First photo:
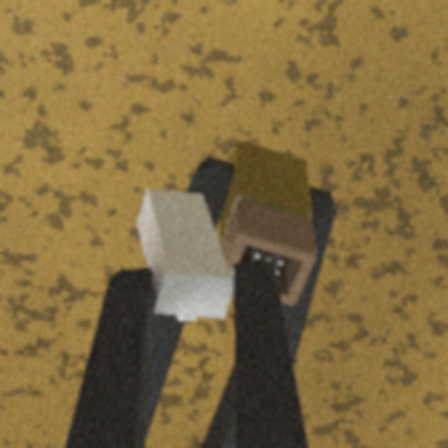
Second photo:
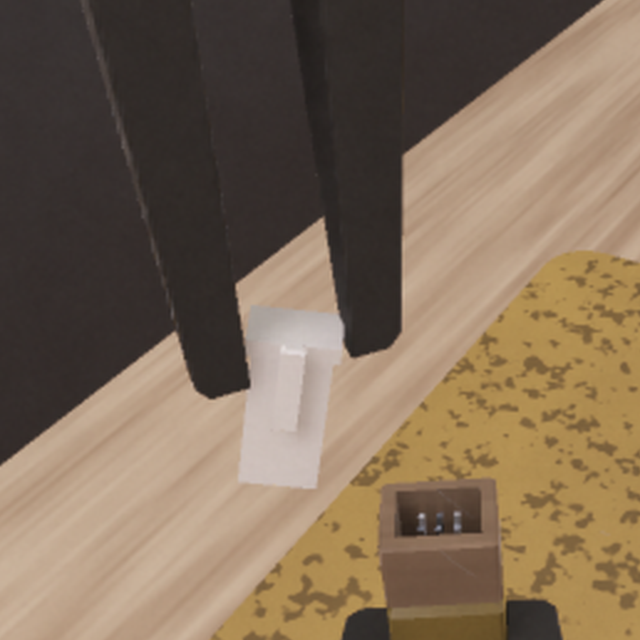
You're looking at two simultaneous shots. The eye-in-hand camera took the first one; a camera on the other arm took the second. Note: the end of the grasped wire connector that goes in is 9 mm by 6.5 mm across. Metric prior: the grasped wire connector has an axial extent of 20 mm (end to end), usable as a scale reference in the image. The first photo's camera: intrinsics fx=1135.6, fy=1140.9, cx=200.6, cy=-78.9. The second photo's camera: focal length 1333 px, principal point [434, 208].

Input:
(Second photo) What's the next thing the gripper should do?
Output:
Tilt the grasped wire connector's back end 13.7° to the left, pivoting on its tip. Turn it 2.3° clockwise, as seen from its back end. Shift the grasped wire connector 17 mm to the right and 10 mm nearer to the camera. Then guide it straight in.
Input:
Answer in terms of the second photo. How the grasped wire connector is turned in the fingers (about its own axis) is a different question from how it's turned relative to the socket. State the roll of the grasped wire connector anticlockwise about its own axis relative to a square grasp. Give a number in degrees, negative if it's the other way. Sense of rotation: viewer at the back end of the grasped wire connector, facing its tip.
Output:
-19.7
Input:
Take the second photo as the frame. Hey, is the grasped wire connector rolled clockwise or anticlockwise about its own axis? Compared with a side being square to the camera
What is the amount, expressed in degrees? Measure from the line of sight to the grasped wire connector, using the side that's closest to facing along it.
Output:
0.6° anticlockwise
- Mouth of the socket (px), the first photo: [267, 270]
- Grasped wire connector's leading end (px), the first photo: [169, 207]
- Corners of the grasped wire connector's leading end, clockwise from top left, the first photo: [147, 187], [201, 193], [191, 227], [136, 222]
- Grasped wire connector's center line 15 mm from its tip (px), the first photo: [188, 271]
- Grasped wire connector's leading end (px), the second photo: [278, 469]
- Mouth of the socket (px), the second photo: [438, 511]
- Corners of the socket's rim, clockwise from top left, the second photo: [396, 491], [480, 486], [481, 532], [393, 537]
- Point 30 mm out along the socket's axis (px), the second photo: [413, 294]
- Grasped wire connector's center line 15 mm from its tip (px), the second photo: [291, 365]
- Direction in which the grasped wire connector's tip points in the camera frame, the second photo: [-0.15, 0.87, 0.47]
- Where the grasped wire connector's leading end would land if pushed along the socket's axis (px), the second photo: [280, 477]
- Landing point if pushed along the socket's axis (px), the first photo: [169, 202]
